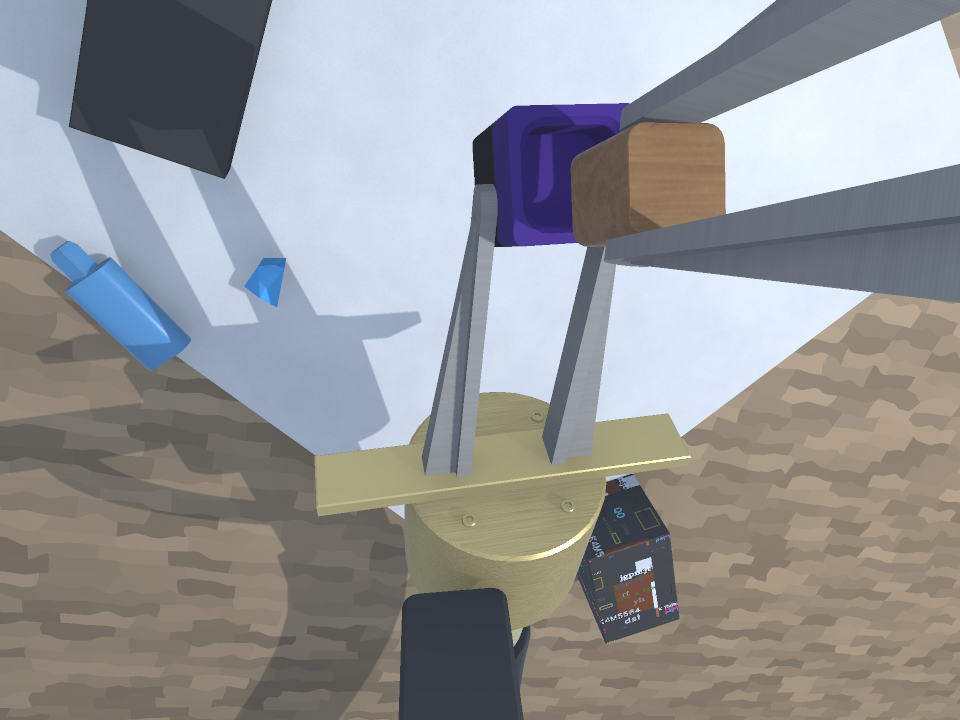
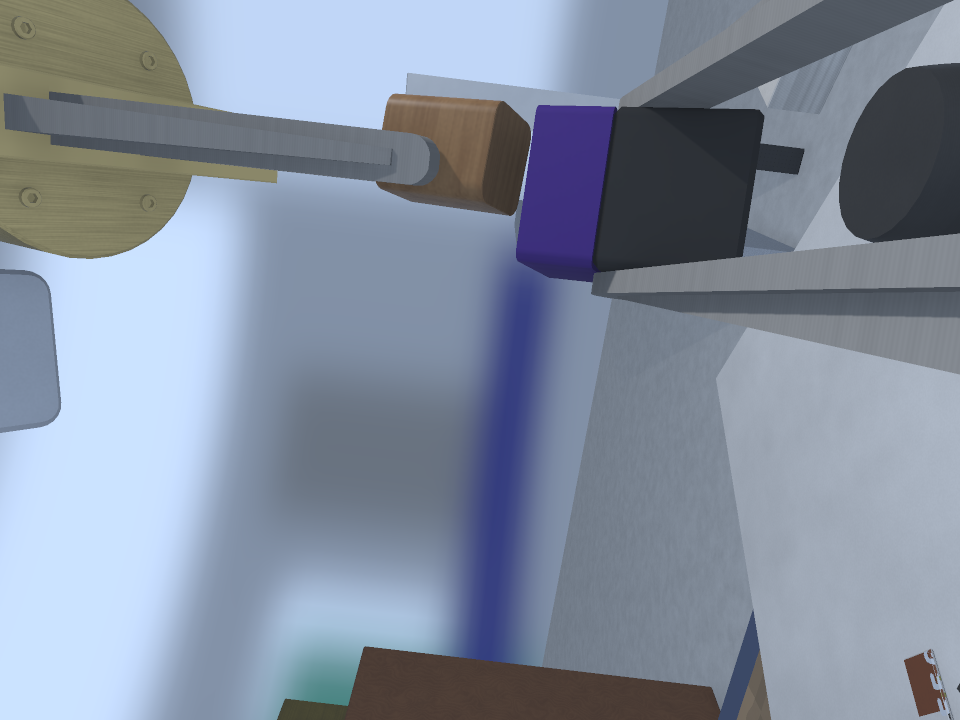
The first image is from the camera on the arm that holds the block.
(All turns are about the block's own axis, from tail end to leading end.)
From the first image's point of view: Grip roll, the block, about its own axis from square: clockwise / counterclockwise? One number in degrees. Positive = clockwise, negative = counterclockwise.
-9
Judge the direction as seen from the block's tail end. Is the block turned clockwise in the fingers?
no
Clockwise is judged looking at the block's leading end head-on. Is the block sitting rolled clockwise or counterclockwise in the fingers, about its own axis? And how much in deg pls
clockwise, 9 deg
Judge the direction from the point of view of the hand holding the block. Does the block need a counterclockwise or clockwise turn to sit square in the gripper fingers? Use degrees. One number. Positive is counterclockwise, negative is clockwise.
-9
